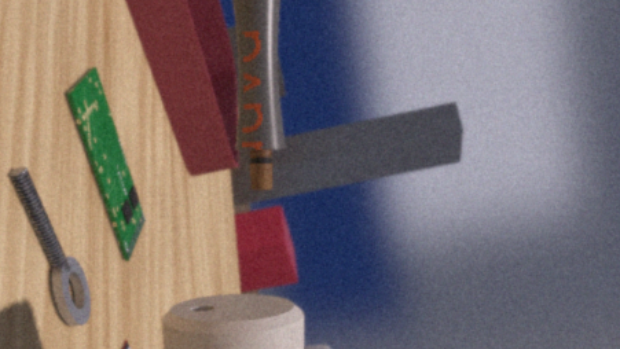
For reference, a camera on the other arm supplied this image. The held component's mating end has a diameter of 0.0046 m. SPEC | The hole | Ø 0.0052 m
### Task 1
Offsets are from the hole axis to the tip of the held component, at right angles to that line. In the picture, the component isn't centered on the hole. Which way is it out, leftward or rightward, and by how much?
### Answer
Rightward, 13.5 mm
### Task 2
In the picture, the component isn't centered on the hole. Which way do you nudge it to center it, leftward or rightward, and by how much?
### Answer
Leftward, 13.5 mm
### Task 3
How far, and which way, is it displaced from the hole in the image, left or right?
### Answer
13.5 mm right
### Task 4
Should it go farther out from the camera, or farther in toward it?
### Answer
Farther in toward the camera, 7.0 mm.
